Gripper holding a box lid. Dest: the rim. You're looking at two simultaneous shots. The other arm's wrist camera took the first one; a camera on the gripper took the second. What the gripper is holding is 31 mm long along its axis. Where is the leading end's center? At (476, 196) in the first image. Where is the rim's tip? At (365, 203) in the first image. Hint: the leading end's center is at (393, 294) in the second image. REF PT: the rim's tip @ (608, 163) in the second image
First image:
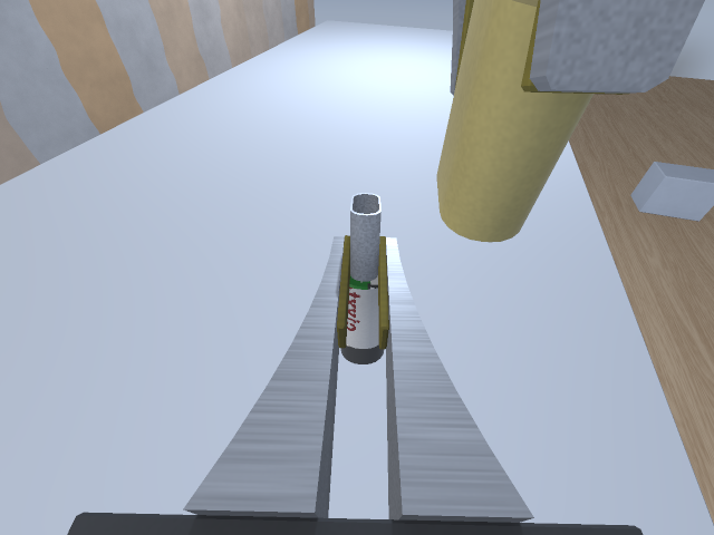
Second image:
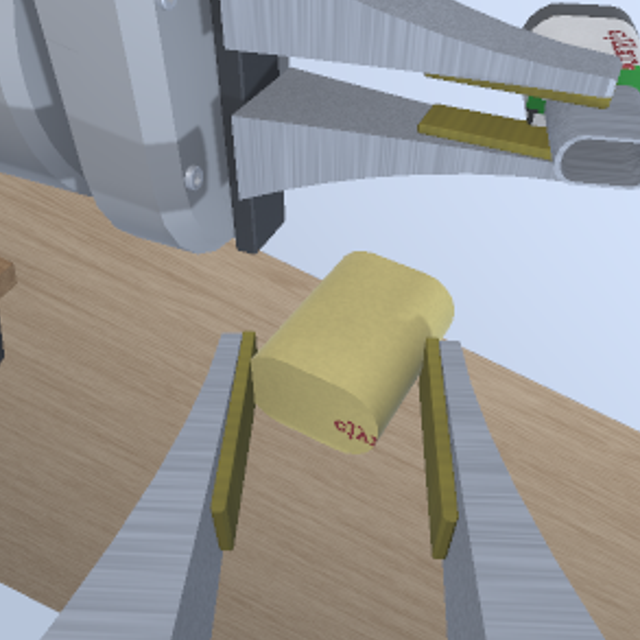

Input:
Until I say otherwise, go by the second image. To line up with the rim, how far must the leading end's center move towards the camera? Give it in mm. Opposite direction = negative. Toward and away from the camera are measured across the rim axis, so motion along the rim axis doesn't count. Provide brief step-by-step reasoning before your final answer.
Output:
The second image: leading end at (393, 294), rim at (608, 163)
The first image: leading end at (476, 196), rim at (365, 203)
Let g be the gap along the axis, d the offset away from the second image's camera, and s the offset to the right in the second image
s ≈ -36.5 mm
In the second image it looks 7.8 mm out along the axis: 0.5 g + 0.83 d + 0.26 s = 7.8
In the first image it looks 1.6 mm out along the axis: 0.93 g + 0.09 d + 0.36 s = 1.6
Solving: g = 14.7 mm, d = 12.0 mm
Answer: 12.0
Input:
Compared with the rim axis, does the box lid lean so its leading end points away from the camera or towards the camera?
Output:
Away
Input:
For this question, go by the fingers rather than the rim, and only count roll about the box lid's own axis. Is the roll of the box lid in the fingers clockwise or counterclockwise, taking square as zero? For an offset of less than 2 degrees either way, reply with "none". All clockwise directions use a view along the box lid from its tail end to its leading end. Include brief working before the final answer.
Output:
Across its leading end, its midline runs from (337, 272) to (453, 318)
Square in the fingers, that would run from (337, 275) to (454, 315)
So it's rolled about 4° clockwise
Answer: Clockwise
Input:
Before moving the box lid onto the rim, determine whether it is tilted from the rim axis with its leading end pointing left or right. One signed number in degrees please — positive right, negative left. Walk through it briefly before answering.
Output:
Leading end at (393, 294)
30 mm back along its center line: (311, 402)
If it were straight, that would be at (377, 421)
The difference has a component of 64.1 px left
At about 6.52 px/mm, that's 64.1 / 6.52 = 9.8 mm
Its tail end leans asin(9.8 / 30) = 19° that way, so its leading end points right
Answer: 19
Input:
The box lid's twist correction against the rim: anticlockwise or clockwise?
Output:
The twist correction is anticlockwise.
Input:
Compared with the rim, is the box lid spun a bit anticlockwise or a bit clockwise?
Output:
clockwise
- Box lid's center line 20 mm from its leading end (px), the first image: (516, 82)
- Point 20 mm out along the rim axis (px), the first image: (367, 130)
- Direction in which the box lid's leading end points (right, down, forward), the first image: [-0.01, 0.62, 0.79]
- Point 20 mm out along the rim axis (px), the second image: (627, 230)
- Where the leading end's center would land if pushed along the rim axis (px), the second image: (400, 247)
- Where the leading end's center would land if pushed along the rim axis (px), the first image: (462, 264)
